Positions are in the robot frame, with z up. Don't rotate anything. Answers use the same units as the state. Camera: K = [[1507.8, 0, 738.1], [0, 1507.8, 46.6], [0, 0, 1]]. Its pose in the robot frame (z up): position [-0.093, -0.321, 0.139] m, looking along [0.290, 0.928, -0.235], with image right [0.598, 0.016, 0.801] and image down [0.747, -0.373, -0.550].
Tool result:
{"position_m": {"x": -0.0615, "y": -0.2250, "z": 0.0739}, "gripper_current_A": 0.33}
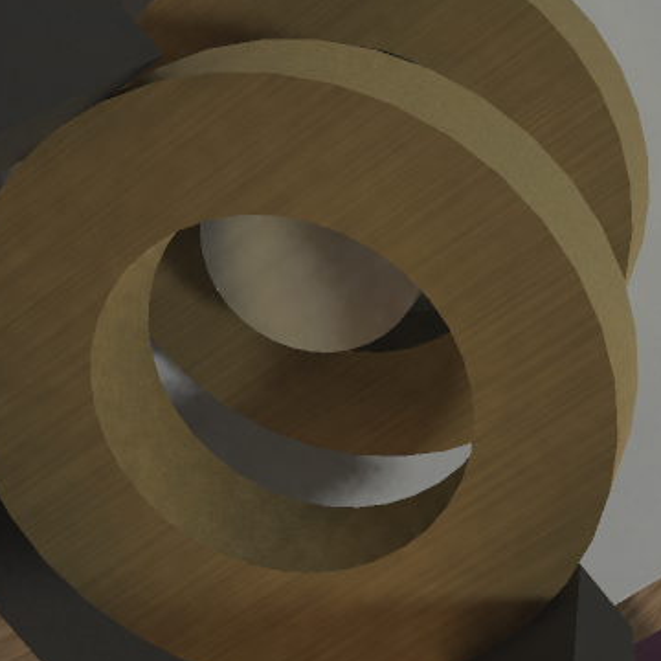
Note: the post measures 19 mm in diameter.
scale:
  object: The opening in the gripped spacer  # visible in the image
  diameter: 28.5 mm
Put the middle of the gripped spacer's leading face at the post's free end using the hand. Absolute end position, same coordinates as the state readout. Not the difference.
{"x": -0.0666, "y": -0.2169, "z": 0.0741}
